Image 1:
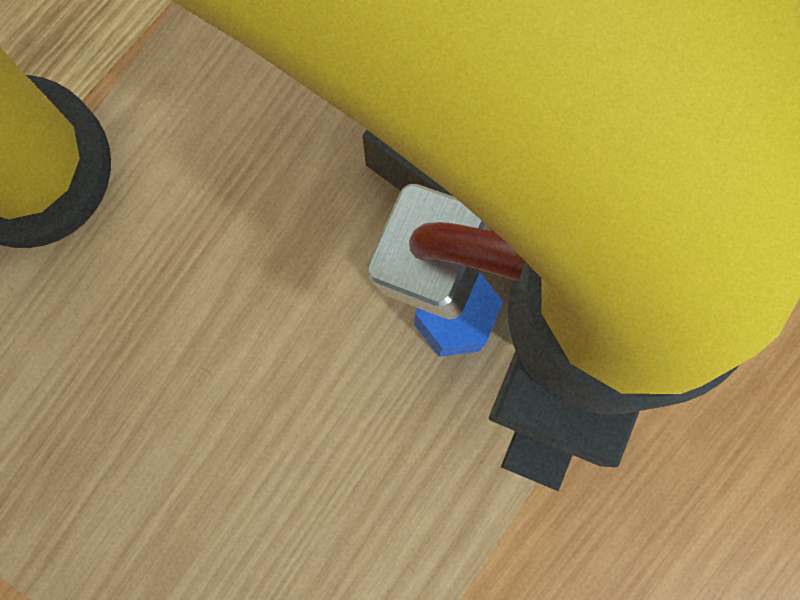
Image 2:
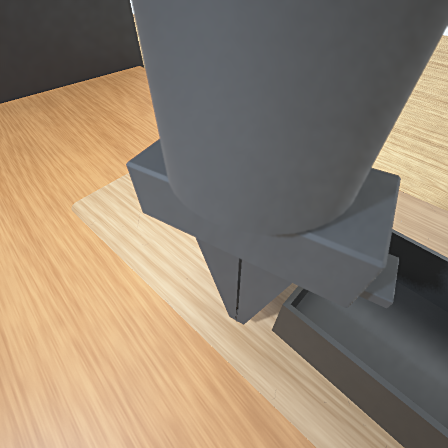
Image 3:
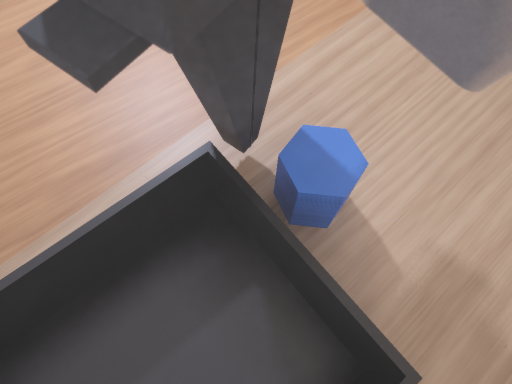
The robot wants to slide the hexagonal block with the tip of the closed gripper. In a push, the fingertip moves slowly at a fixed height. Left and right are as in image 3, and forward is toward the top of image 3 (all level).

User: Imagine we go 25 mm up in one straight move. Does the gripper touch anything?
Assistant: No
